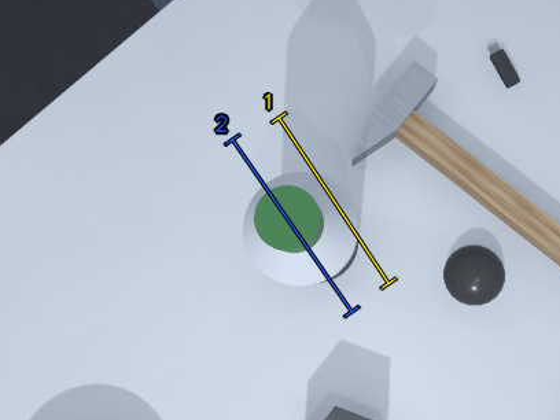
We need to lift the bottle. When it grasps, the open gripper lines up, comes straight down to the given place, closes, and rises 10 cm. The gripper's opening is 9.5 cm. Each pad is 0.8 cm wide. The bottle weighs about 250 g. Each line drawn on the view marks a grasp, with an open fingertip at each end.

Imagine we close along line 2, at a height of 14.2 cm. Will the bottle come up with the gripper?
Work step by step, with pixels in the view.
Open fingertips: (232, 139) and (351, 311)
Way in: clear.
The fingers overlap it by 1.3 cm from their tips.
Width at the pads: 2.7 cm
Once gripped, the pads press on it head-on.
Weight: about 250 g
Center of mass: (309, 235), 0.1 cm horizontally from the middle of where it's gripped
The pads can hold that.
Answer: Yes.
